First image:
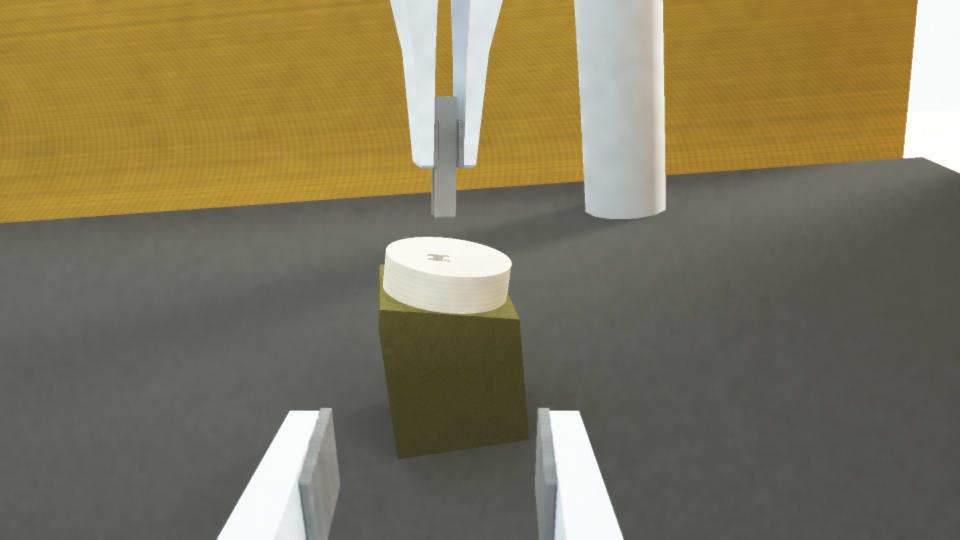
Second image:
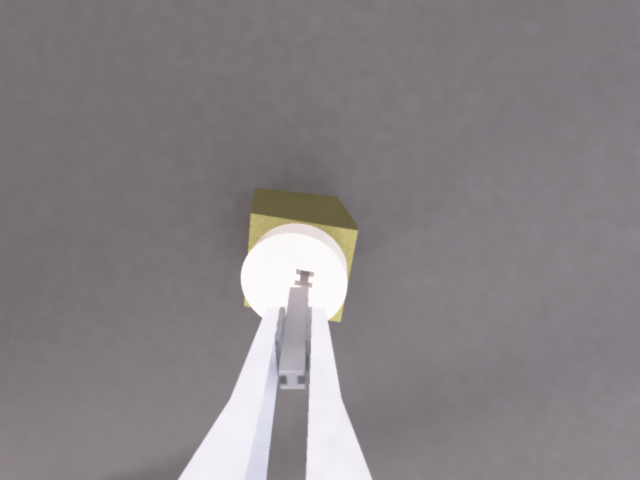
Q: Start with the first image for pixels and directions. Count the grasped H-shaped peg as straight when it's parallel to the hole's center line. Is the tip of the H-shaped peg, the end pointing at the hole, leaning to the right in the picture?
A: Yes
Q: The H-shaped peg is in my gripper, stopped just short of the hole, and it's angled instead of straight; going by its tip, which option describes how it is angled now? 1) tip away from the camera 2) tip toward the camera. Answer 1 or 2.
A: 2
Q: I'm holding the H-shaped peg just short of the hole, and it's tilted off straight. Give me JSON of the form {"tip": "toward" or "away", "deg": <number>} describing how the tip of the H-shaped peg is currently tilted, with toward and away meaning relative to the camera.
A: {"tip": "toward", "deg": 5}
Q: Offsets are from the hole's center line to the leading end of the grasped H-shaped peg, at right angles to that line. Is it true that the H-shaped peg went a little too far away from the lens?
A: No
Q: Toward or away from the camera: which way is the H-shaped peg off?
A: Toward the camera
